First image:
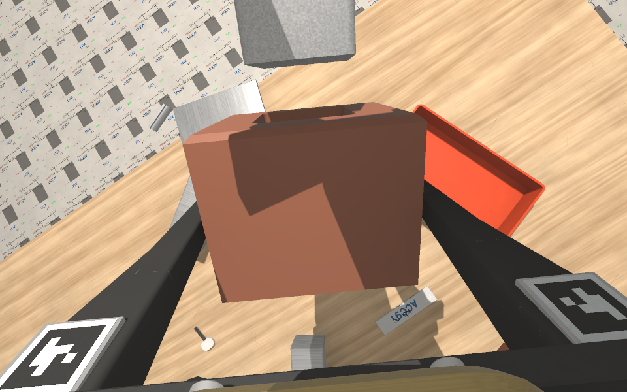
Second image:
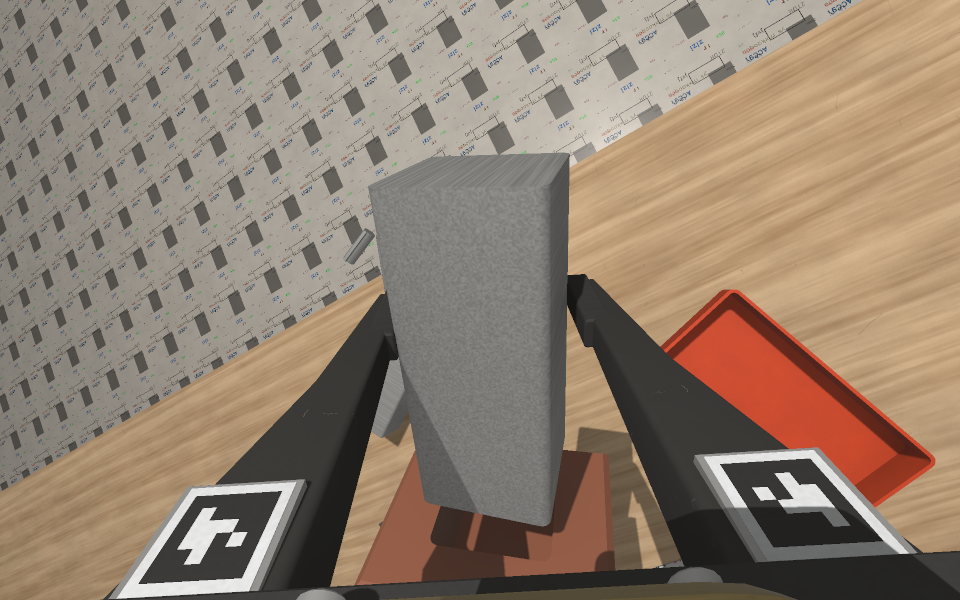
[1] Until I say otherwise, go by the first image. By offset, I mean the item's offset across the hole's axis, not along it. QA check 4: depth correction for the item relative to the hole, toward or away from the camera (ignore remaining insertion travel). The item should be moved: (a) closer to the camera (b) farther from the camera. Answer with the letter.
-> b
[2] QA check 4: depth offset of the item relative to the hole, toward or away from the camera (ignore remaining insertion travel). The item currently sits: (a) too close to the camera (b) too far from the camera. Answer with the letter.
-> a
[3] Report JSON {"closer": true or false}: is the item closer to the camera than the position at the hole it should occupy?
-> {"closer": true}
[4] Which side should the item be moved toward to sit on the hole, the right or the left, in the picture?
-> left
